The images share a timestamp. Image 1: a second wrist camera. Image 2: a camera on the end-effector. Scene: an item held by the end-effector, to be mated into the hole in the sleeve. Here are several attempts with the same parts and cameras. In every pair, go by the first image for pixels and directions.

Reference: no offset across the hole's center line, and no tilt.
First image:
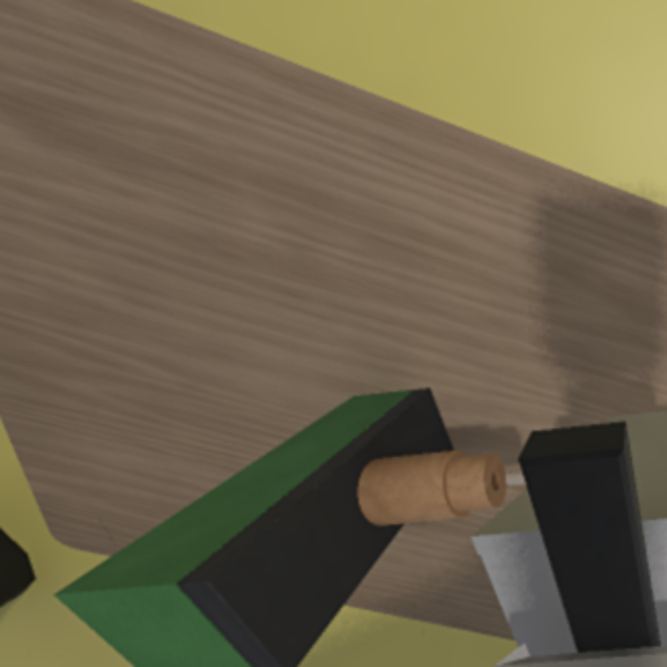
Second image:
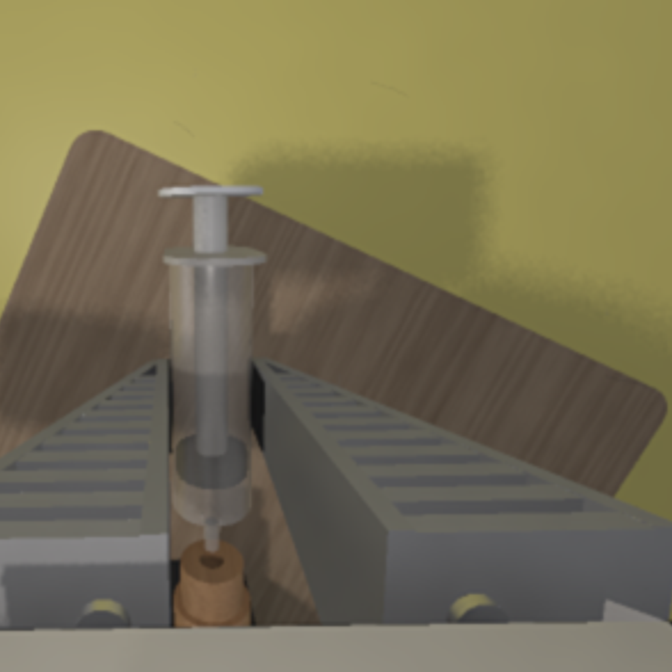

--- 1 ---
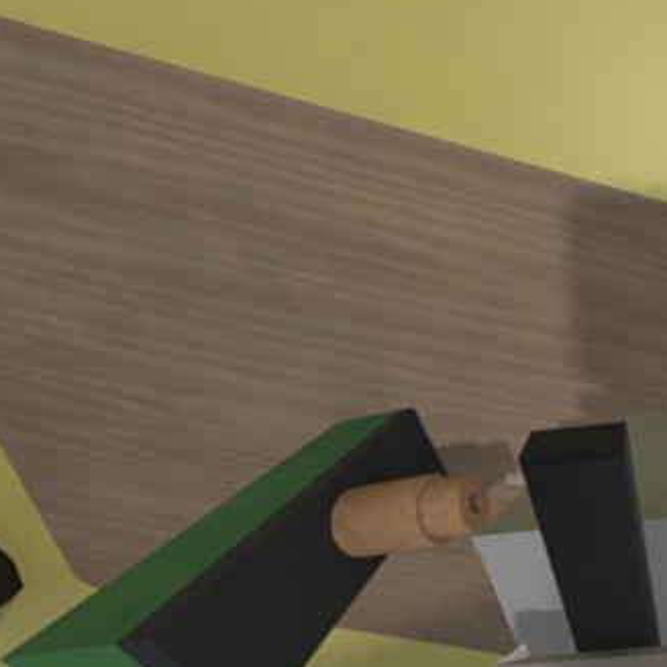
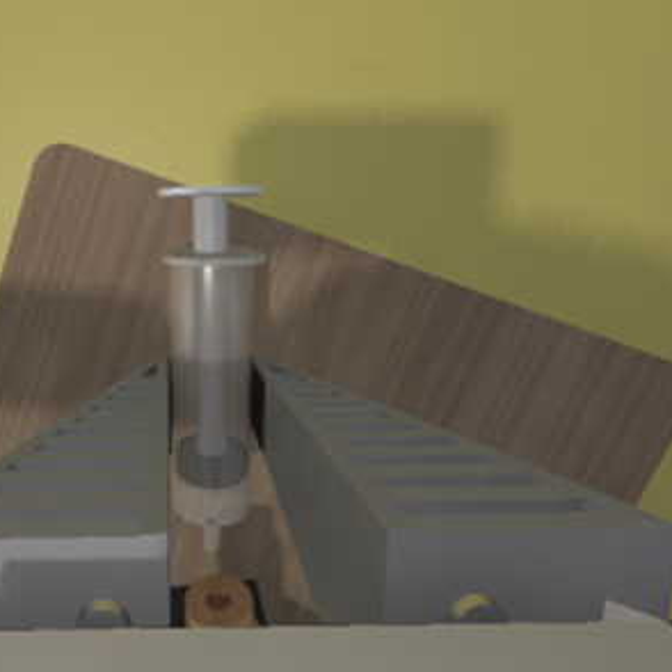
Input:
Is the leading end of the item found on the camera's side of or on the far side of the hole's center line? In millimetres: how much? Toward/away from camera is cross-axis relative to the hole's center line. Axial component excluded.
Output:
far side, 9 mm
